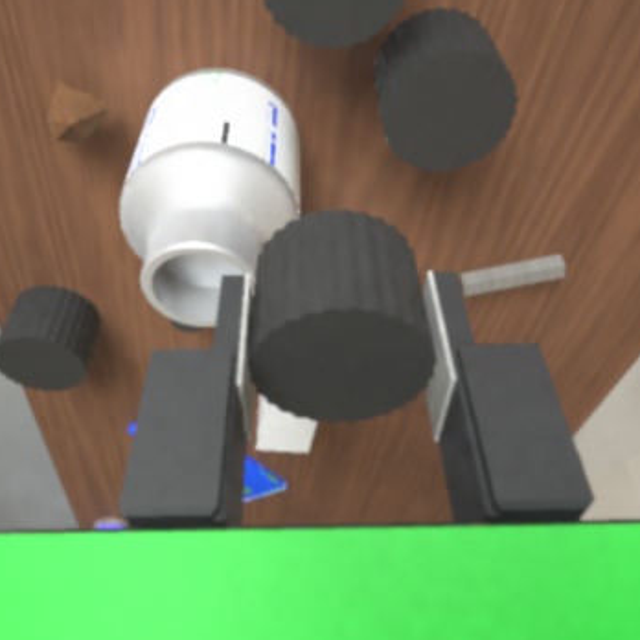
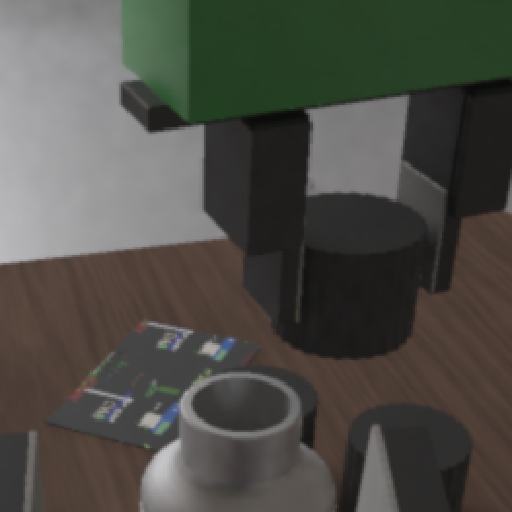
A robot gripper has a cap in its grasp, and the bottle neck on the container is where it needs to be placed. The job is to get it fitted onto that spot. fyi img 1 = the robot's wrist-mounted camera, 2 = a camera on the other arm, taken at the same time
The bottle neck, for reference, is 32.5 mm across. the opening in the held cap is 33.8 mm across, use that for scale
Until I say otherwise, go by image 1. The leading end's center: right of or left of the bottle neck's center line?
right

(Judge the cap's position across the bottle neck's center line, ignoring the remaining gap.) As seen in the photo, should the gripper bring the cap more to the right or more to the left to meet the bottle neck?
It should bring it more to the left.

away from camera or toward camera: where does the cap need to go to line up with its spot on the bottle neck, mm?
away from camera, 17.8 mm

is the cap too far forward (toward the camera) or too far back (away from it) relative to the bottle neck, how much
too far forward, 17.8 mm
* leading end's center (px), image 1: x=335, y=273
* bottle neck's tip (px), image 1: x=200, y=289
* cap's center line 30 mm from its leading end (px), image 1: x=341, y=370
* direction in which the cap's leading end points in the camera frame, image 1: [-0.01, -0.72, 0.70]
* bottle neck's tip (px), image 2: x=241, y=403
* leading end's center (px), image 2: x=341, y=323
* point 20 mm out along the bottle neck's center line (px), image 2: x=244, y=338
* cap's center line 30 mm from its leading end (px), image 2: x=350, y=223
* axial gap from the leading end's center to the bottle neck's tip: 9.2 mm
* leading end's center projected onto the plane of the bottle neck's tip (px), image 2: x=338, y=352
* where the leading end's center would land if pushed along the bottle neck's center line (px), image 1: x=333, y=248
